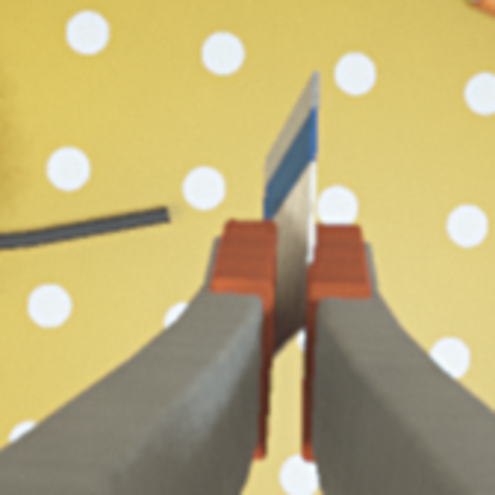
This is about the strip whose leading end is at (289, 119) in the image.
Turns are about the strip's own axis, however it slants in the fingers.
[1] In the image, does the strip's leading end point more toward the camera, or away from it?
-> Away
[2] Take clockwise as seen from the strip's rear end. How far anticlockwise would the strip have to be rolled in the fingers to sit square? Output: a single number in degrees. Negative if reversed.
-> 11
